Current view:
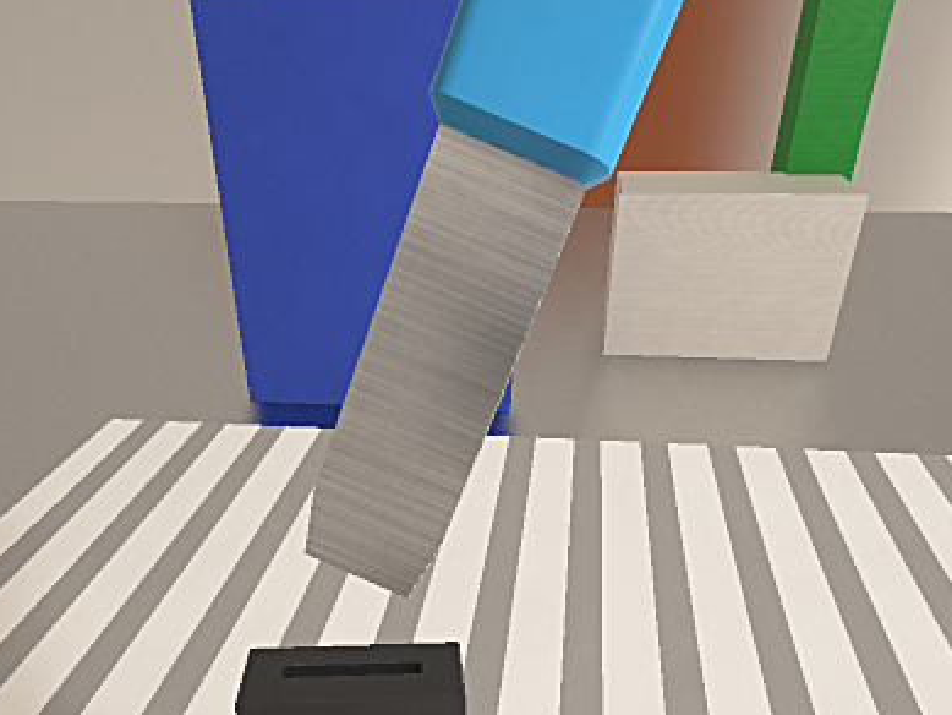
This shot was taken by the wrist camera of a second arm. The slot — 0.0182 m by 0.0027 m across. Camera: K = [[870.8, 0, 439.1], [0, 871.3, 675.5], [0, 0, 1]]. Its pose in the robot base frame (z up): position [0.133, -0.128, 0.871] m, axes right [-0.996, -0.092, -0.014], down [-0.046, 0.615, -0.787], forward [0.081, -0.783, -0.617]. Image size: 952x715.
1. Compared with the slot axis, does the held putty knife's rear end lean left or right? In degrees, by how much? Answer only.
24 deg right
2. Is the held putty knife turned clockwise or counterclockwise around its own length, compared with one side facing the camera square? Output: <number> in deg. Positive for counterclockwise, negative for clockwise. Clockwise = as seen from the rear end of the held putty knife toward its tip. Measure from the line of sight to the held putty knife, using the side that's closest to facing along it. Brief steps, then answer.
Across its tip, its midline runs from [305, 553] to [407, 597]
Square to the camera, that would run from [303, 555] to [408, 595]
So it's rolled about 9° clockwise
Answer: -9
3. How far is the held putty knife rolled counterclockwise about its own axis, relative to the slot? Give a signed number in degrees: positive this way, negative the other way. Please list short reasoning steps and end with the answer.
Across its tip, its midline runs from [305, 553] to [407, 597]
Matched to the slot, that would run from [303, 556] to [408, 594]
So it's rolled about 14° clockwise
Answer: -14
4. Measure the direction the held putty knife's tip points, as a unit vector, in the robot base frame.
[0.36, 0.31, -0.88]
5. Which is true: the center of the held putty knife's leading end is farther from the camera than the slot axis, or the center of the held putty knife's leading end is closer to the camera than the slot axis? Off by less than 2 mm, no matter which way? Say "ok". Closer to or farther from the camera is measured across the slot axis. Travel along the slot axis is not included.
Farther
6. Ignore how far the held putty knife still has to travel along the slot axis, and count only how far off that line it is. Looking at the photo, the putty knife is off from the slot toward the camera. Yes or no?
No
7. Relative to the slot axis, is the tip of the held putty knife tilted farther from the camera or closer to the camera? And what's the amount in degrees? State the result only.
10 deg closer
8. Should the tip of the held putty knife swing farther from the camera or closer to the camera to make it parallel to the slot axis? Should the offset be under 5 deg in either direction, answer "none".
Farther
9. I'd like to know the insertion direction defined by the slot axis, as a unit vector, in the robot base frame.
[-0.01, 0.08, -1.00]
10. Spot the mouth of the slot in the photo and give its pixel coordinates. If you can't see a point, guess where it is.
[352, 670]
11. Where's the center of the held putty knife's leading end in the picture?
[356, 575]
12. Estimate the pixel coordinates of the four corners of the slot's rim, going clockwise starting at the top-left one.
[283, 666], [422, 662], [422, 673], [281, 678]
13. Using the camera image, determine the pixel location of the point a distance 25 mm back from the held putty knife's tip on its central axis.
[428, 383]
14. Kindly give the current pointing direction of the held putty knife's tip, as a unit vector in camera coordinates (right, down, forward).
[-0.37, 0.87, 0.33]
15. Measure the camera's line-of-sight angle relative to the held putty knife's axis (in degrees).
75
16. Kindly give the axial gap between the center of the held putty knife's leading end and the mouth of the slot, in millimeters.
11.6
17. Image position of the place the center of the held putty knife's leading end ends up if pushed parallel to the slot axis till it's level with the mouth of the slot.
[362, 652]
